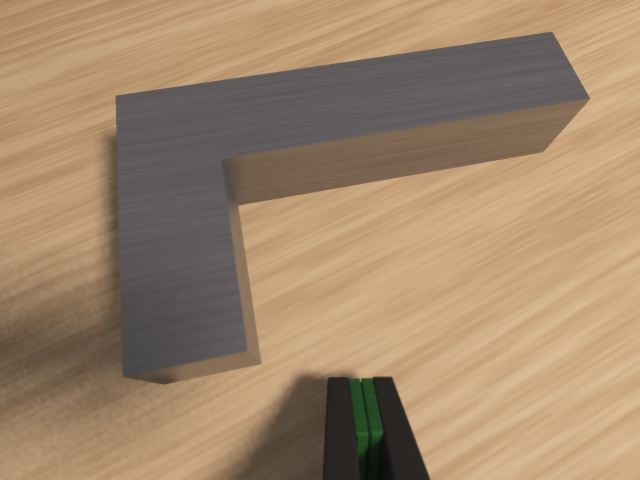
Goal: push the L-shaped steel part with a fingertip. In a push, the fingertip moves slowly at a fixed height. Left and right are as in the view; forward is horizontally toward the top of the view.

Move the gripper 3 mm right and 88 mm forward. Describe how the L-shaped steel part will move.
It slides, and turns counterclockwise by about 15° (seen from above).

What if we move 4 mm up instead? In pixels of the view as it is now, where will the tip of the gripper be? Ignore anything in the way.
(360, 409)
